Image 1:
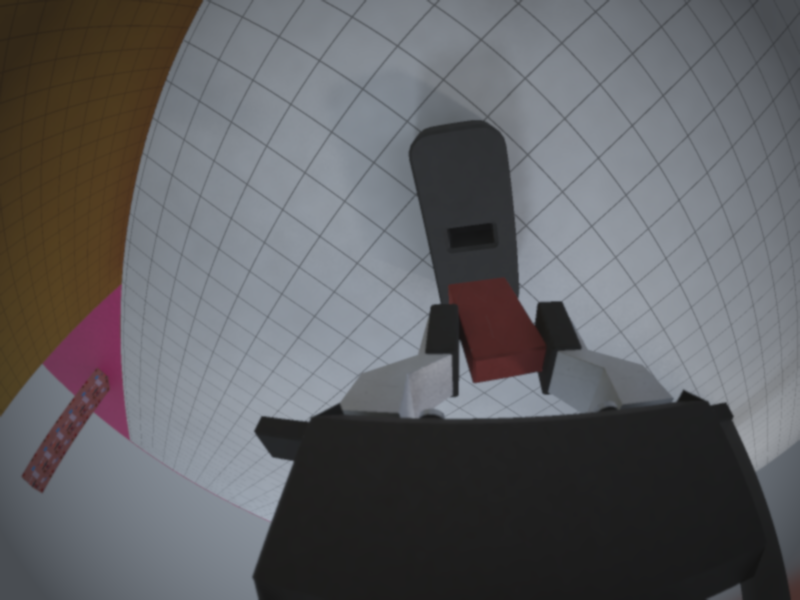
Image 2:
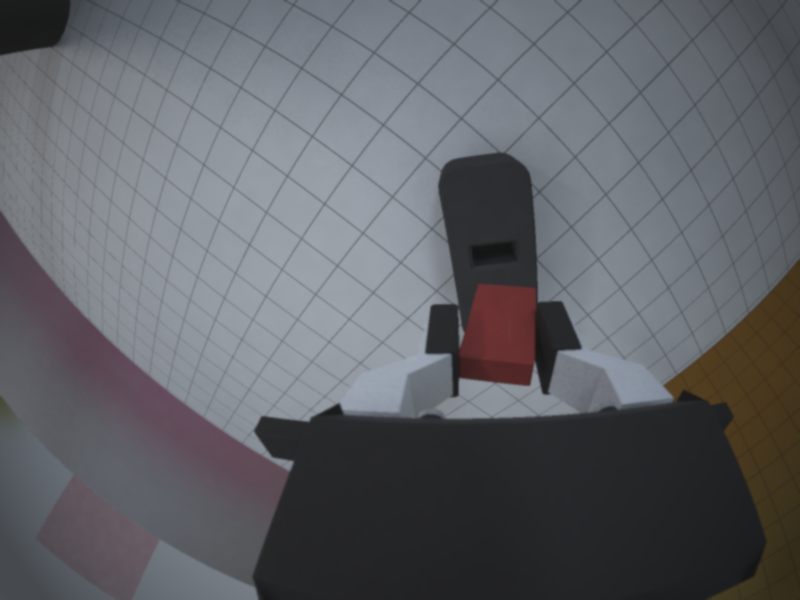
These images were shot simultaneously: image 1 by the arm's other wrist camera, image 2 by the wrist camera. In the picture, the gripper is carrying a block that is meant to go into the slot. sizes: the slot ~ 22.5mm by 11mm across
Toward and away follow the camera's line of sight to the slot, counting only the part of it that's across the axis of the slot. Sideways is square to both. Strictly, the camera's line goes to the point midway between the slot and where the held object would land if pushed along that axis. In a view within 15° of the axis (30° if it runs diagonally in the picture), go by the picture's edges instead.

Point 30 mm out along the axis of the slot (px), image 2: (502, 284)
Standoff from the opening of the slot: 44 mm
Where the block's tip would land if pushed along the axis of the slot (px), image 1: (471, 242)
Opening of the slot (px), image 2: (494, 255)
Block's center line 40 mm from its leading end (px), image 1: (510, 365)
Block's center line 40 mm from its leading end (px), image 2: (495, 370)
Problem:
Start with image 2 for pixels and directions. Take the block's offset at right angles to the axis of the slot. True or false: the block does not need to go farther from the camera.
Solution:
False
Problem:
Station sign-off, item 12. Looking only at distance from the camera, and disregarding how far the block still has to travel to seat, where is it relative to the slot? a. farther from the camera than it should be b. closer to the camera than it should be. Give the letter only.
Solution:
b
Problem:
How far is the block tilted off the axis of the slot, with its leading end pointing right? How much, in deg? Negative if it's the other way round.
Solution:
11.0
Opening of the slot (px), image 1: (471, 237)
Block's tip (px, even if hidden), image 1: (476, 291)
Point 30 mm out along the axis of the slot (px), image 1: (474, 267)
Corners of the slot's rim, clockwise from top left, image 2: (471, 248), (516, 242), (517, 263), (474, 268)
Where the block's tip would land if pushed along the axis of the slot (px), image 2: (494, 251)
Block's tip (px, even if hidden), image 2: (506, 296)
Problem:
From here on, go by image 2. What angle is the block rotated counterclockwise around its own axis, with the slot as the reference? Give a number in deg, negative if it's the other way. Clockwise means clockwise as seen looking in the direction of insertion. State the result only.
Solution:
-6.0
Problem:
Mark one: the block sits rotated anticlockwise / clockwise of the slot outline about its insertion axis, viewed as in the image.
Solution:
clockwise
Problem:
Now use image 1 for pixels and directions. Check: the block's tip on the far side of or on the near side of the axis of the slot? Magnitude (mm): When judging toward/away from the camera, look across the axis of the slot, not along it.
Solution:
Far side, 3 mm
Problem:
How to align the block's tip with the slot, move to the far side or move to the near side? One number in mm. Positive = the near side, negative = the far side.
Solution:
3
